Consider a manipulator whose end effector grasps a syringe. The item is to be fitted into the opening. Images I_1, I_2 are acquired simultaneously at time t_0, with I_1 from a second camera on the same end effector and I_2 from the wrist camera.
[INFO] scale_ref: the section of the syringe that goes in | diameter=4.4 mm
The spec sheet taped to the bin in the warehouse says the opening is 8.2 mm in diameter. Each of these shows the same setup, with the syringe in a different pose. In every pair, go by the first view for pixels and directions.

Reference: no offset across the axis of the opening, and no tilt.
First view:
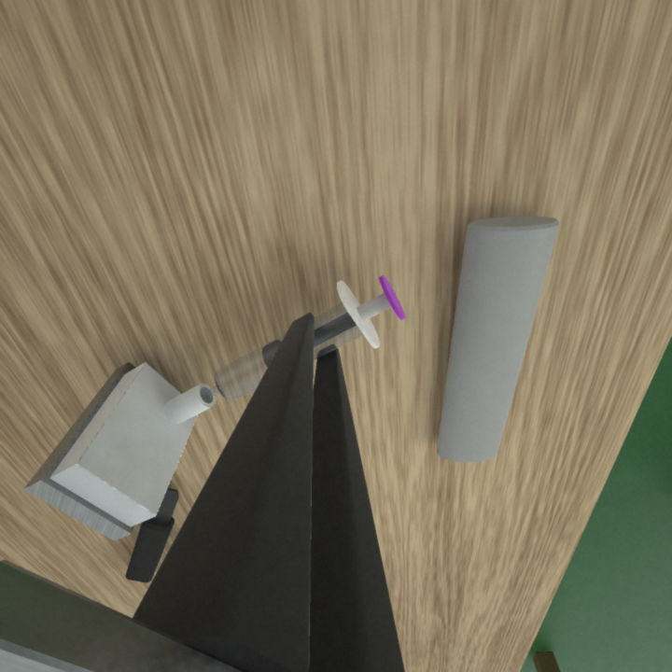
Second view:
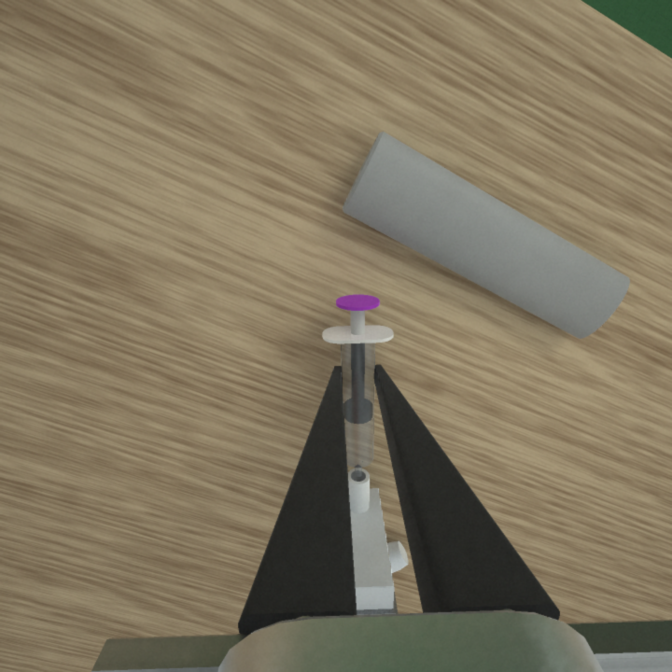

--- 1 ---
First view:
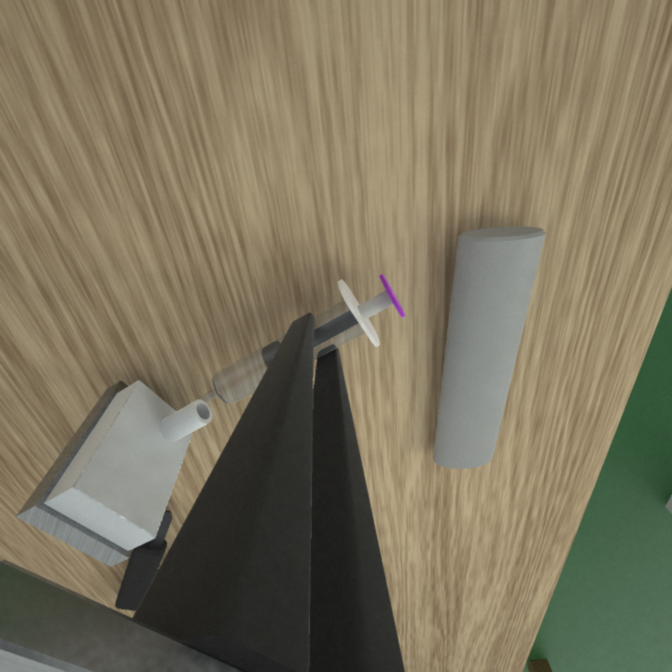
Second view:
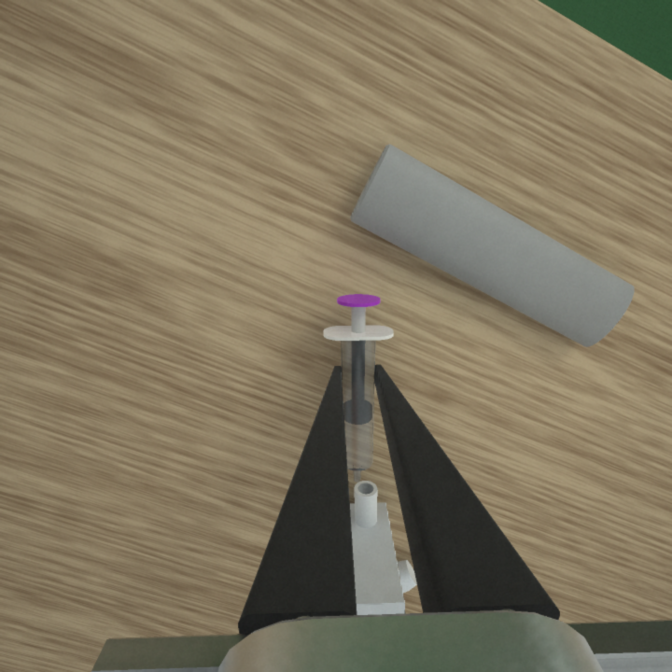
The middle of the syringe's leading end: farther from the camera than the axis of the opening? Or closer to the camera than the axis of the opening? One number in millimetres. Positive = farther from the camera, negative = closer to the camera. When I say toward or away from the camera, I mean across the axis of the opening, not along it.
-0.8

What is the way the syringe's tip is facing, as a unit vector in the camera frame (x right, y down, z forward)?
[-0.86, 0.47, 0.23]
